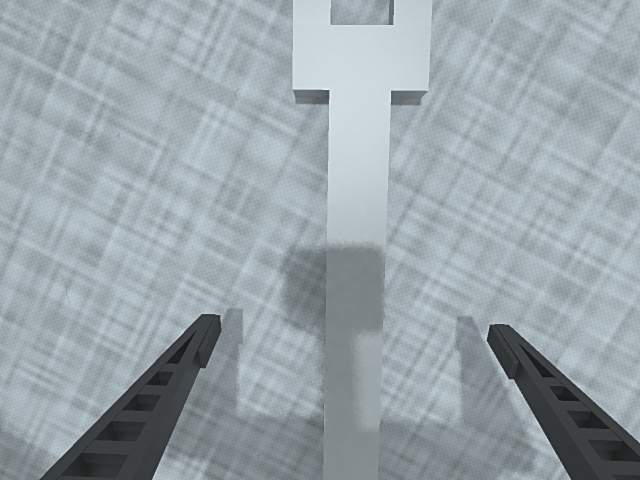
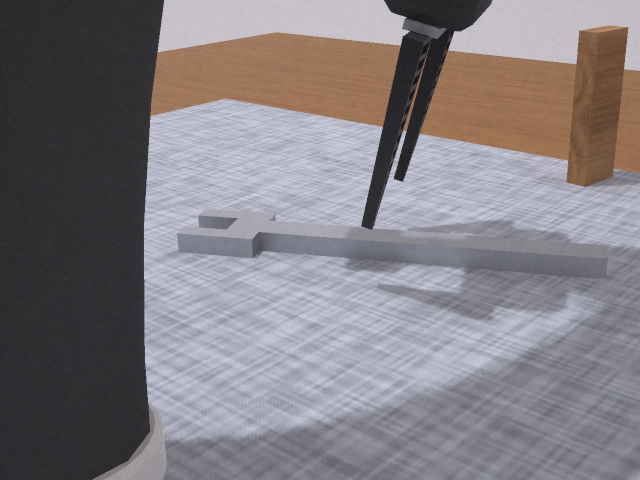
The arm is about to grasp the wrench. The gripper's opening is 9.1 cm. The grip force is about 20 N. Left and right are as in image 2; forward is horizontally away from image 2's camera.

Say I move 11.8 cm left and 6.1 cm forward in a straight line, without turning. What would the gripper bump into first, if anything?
Nothing
